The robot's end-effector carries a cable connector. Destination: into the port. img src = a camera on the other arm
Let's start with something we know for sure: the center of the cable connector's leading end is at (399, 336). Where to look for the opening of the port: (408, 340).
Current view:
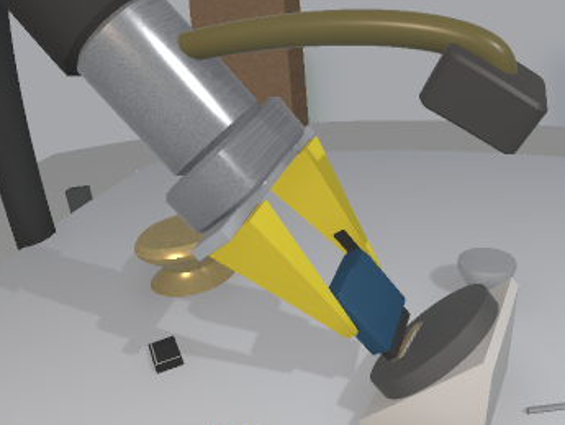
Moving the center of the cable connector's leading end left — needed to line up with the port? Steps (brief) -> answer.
Leading end at (399, 336), port at (408, 340)
Gap along the axis ≈ 4.6 mm
Pushed straight in, it lands at (404, 342)
Its miss has a component of 3.8 px left
Scale that way ≈ 1.81 px/mm
Offset = 3.8 / 1.81 = 2.1 mm
Answer: No
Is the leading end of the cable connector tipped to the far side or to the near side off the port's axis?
Far side
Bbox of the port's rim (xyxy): [393, 322, 421, 360]
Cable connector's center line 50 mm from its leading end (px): (342, 273)
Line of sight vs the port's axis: 75 degrees
